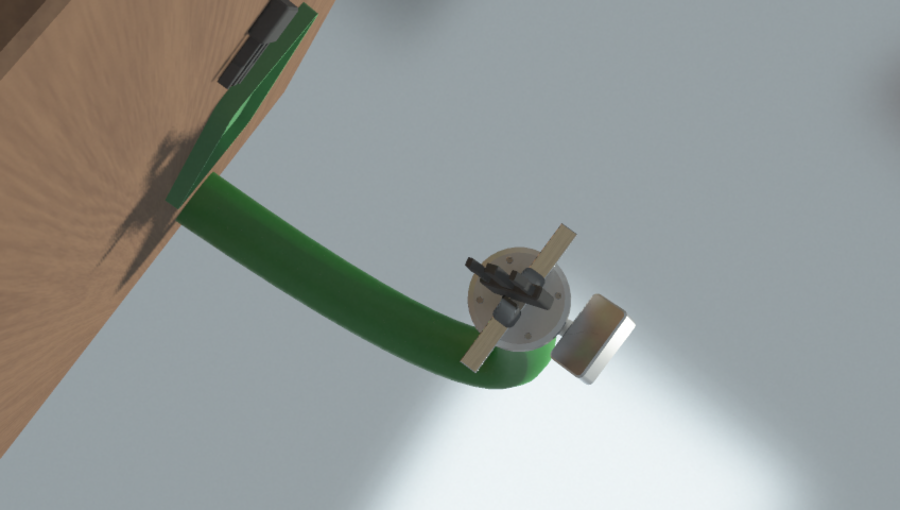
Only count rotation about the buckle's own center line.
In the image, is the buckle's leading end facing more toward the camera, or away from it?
toward
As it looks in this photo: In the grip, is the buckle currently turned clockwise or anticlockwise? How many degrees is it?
16° anticlockwise
